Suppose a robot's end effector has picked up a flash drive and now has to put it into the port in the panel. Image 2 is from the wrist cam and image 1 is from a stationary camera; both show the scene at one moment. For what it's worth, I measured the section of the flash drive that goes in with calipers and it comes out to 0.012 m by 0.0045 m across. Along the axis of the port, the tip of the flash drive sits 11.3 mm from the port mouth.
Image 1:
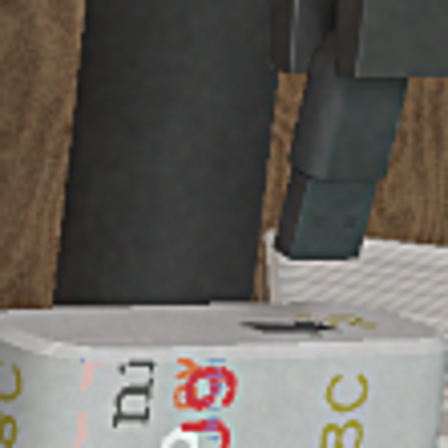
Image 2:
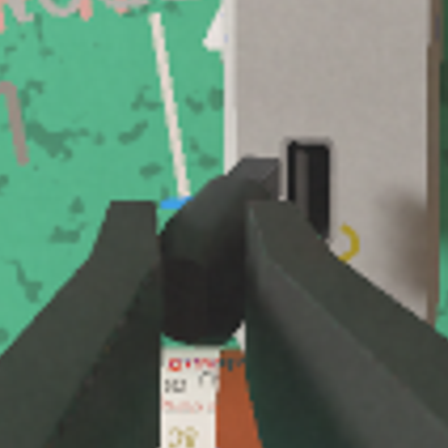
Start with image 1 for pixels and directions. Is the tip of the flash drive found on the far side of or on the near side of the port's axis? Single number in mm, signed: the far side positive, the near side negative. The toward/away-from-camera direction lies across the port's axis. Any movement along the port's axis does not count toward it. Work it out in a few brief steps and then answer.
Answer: Image 1: tip at (315, 254), port at (290, 327)
Image 2: tip at (261, 206), port at (307, 191)
Let g be the gap along the axis, d the offset away from image 1's camera, and s the offset to the right in image 1
s ≈ 2.2 mm
In image 1 it looks 10.2 mm out along the axis: 0.98 g + 0.19 d = 10.2
In image 2 it looks -5.3 mm across the axis (right is positive): 0.82 d - 0.57 s = -5.3
Solving: g = 11.4 mm, d = -4.9 mm
=> -4.9
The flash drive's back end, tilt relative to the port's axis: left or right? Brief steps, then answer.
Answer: Tip at (315, 254)
20 mm back along its center line: (349, 116)
If it were straight, that would be at (333, 108)
The difference has a component of 16.7 px right
At about 7.41 px/mm, that's 16.7 / 7.41 = 2.3 mm
Its back end leans asin(2.3 / 20) = 7° that way, so its tip points left
=> Right
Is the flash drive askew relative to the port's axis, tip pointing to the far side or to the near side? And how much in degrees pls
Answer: Far side, 9 degrees
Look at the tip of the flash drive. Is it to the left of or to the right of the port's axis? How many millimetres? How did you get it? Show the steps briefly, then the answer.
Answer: Tip at (315, 254), port at (290, 327)
Gap along the axis ≈ 11.3 mm
Pushed straight in, it lands at (305, 336)
Its miss has a component of 16.0 px right
Scale that way ≈ 7.32 px/mm
Offset = 16.0 / 7.32 = 2.2 mm
=> Right, 2.2 mm
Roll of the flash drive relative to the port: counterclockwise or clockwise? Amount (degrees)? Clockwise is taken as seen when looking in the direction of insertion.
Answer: Clockwise, 1 degree
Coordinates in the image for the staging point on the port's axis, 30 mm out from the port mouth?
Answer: (316, 110)
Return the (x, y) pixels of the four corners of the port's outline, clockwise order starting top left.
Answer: (242, 324), (315, 322), (338, 330), (265, 332)
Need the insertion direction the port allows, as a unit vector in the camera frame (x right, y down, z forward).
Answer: [-0.11, 0.98, 0.14]
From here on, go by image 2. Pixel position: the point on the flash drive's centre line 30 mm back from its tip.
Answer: (192, 288)
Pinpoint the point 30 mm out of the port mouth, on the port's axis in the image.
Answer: (301, 271)
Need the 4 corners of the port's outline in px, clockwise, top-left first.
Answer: (286, 141), (328, 142), (328, 241), (286, 240)
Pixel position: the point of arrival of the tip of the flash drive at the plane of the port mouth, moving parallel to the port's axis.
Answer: (266, 180)
